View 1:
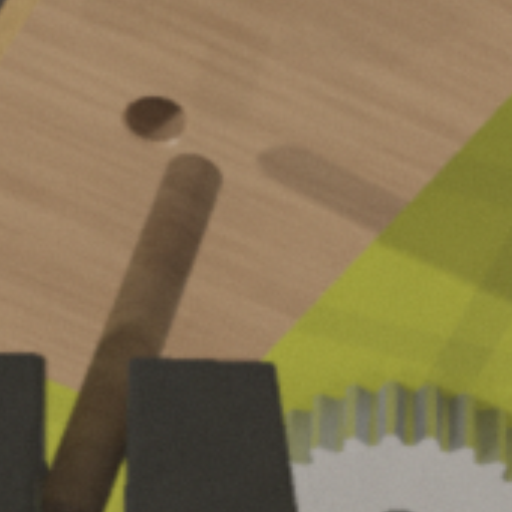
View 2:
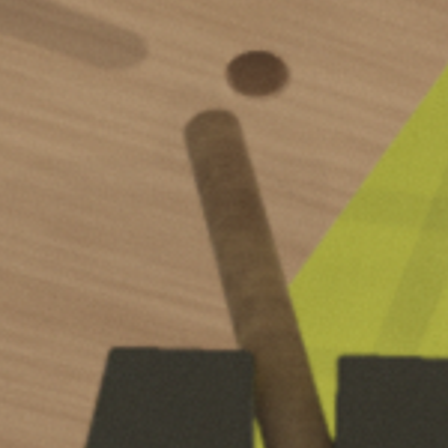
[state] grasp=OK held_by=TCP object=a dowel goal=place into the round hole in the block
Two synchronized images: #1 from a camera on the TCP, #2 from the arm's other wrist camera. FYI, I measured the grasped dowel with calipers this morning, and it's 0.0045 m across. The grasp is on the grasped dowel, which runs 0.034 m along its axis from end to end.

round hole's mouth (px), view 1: (155, 121)
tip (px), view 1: (195, 171)
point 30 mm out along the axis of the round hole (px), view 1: (109, 425)
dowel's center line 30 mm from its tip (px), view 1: (81, 479)
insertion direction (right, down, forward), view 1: [0.13, -0.69, 0.71]
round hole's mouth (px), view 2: (256, 76)
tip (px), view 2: (211, 127)
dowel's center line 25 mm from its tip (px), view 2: (280, 381)
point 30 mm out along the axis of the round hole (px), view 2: (274, 380)
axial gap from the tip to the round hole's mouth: 5.3 mm
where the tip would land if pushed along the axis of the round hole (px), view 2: (209, 79)
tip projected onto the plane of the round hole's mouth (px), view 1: (201, 124)
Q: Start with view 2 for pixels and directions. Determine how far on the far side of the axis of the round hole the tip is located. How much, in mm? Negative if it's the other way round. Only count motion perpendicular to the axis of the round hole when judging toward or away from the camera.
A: 0.1
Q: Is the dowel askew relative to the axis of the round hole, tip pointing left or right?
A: left
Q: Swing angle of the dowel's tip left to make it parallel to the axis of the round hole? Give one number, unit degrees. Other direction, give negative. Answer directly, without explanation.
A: -9
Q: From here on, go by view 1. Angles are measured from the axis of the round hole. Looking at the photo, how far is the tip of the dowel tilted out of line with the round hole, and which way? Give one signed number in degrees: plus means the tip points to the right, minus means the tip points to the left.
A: 9°
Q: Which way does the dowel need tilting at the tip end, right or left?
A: Left
